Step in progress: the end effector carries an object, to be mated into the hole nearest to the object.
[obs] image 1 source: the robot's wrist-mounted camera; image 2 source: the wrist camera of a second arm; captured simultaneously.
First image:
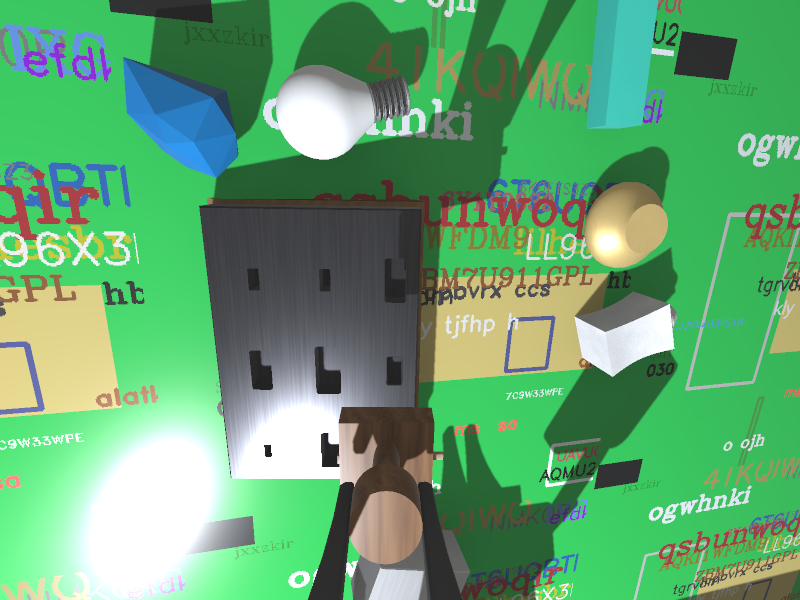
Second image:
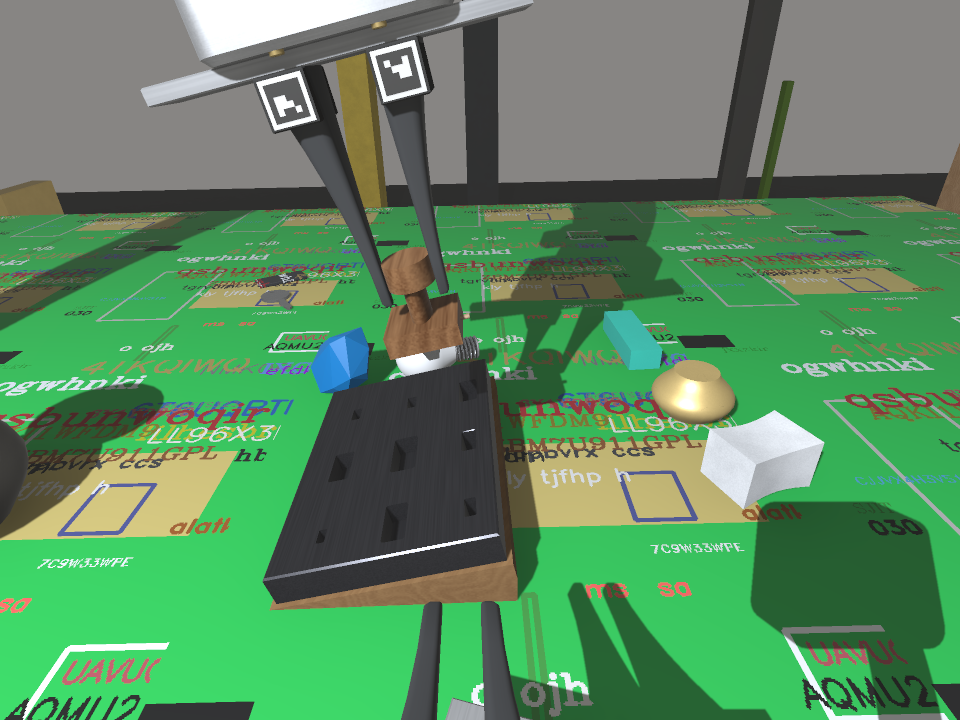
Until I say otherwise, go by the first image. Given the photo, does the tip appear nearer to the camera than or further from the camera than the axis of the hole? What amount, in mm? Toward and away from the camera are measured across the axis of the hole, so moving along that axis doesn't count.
0.5 mm further

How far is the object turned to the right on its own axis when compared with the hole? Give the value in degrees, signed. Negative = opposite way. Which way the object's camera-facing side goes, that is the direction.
0
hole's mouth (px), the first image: (394, 371)
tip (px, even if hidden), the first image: (386, 431)
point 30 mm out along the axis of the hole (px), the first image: (394, 402)
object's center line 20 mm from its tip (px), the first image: (386, 465)
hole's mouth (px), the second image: (468, 439)
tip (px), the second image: (434, 354)
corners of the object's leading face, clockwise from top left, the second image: (429, 350), (440, 347), (439, 358), (428, 360)
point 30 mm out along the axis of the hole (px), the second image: (453, 389)
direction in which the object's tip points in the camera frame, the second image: [0.22, 0.85, 0.48]
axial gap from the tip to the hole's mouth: 50.8 mm
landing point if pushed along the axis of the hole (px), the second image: (462, 441)
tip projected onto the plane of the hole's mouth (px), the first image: (387, 372)
